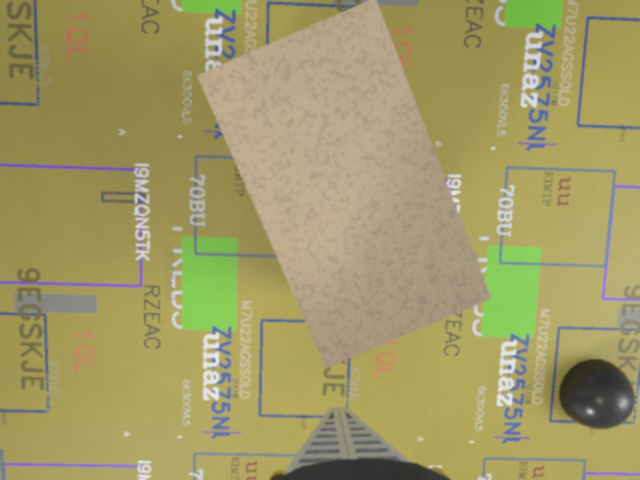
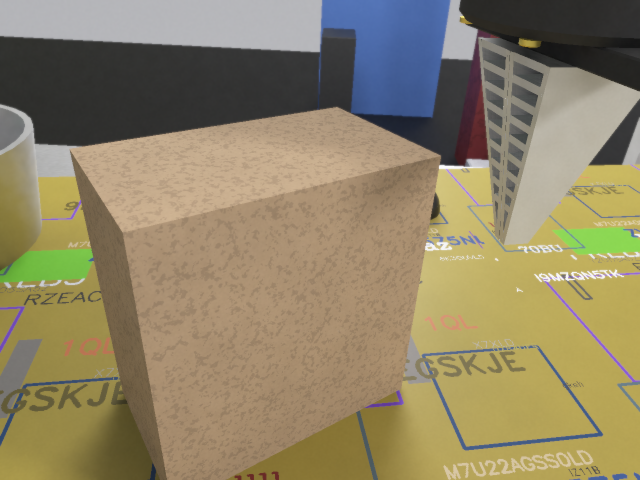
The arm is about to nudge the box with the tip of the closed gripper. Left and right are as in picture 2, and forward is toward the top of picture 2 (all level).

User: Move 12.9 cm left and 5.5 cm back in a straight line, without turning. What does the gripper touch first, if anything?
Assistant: The box
